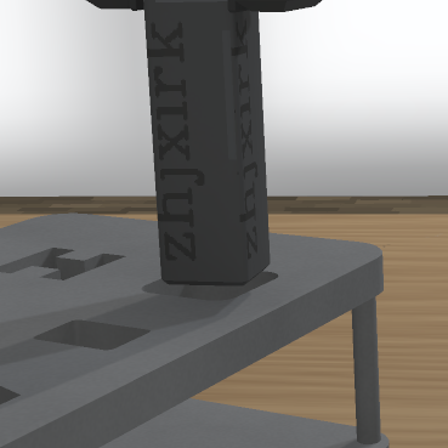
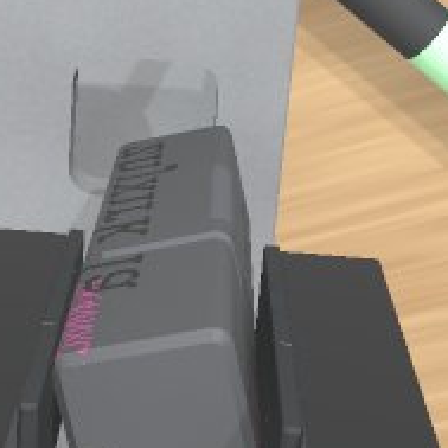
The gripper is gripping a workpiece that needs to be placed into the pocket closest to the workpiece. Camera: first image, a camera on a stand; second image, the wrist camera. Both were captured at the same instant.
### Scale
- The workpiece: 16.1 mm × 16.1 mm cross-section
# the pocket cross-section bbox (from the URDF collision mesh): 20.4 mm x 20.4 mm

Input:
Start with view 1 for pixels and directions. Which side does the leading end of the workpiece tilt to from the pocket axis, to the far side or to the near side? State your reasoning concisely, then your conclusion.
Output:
Leading end at (217, 275)
30 mm back along its center line: (207, 108)
If it were straight, that would be at (206, 109)
The difference has a component of 1.0 px to the far side
At about 0.88 px/mm, that's 1.0 / 0.88 = 1.1 mm
Its rear end leans asin(1.1 / 30) = 2° that way, so its leading end points to the near side
=> Near side

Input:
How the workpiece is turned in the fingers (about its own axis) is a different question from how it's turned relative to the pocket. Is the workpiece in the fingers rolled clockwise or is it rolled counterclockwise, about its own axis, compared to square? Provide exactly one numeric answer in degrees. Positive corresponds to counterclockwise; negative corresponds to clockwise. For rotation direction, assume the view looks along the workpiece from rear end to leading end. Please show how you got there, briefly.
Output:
Across its leading end, its midline runs from (179, 275) to (255, 276)
Square in the fingers, that would run from (184, 272) to (250, 279)
So it's rolled about 16° counterclockwise
=> 16

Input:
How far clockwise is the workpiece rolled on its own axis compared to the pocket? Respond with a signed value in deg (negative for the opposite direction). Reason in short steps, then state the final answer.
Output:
Across its leading end, its midline runs from (179, 275) to (255, 276)
Matched to the pocket, that would run from (184, 272) to (250, 279)
So it's rolled about 16° counterclockwise
=> -16

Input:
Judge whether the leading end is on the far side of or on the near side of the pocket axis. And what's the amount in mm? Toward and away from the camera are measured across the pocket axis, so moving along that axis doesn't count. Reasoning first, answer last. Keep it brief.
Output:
View 1: leading end at (217, 275), pocket at (210, 282)
View 2: leading end at (184, 187), pocket at (142, 129)
Let g be the gap along the axis, d the offset away from view 1's camera, and s the offset to the right in view 1
s ≈ 1.3 mm
In view 1 it looks 1.0 mm out along the axis: 0.96 g + 0.27 d = 1.0
In view 2 it looks 6.9 mm out along the axis: 0.27 g - 0.71 d - 0.64 s = 6.9
Solving: g = 3.7 mm, d = -9.5 mm
=> 9.5 mm to the near side

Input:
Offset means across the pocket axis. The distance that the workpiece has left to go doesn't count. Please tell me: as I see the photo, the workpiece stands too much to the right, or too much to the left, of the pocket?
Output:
Too much to the right

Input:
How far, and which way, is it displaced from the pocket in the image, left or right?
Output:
1.3 mm right
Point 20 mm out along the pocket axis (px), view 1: (203, 176)
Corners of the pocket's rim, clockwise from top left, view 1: (132, 290), (197, 263), (286, 273), (224, 302)
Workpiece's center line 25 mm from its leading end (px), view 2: (177, 242)
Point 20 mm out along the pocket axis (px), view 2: (134, 171)
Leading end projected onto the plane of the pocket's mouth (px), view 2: (184, 179)
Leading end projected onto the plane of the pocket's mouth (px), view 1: (218, 295)

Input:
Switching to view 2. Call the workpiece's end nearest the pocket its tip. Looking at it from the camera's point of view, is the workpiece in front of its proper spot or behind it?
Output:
behind

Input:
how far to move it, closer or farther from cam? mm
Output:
closer, 6.6 mm

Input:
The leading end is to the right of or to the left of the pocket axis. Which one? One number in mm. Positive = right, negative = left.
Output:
6.8

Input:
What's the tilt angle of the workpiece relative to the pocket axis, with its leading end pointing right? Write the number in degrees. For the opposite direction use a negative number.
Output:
1
